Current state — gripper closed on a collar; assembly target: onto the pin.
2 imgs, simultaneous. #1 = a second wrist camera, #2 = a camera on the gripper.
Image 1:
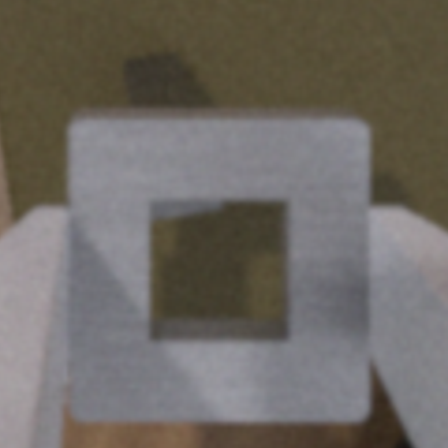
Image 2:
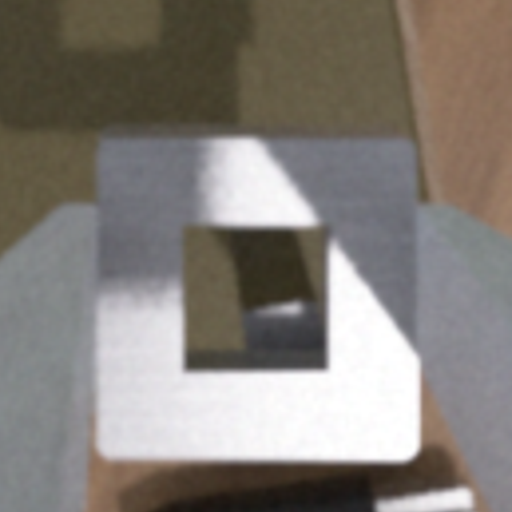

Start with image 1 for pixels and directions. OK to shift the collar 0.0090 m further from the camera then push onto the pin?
Not yet. That move goes the wrong way. Swing the collar's rear end 2.8° further from the camera, pivoting on its leading end. Turn it 9.0° anticlockwise, as seen from its rear end. Shift the collar 0.0090 m nearer to the camera. Then push it straight on.
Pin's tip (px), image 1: [180, 178]
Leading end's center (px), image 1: [214, 252]
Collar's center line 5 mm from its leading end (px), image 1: [217, 264]
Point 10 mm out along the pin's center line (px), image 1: [187, 203]
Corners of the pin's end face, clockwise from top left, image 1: [138, 148], [211, 136], [222, 208], [149, 220]
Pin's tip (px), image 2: [285, 346]
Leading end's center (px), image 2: [252, 277]
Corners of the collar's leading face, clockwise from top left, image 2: [98, 124], [405, 124], [405, 431], [98, 431]
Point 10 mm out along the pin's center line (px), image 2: [292, 375]
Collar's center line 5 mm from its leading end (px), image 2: [255, 292]
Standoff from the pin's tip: 0.0024 m
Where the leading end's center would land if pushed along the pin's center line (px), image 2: [251, 272]
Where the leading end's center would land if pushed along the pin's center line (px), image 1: [212, 245]
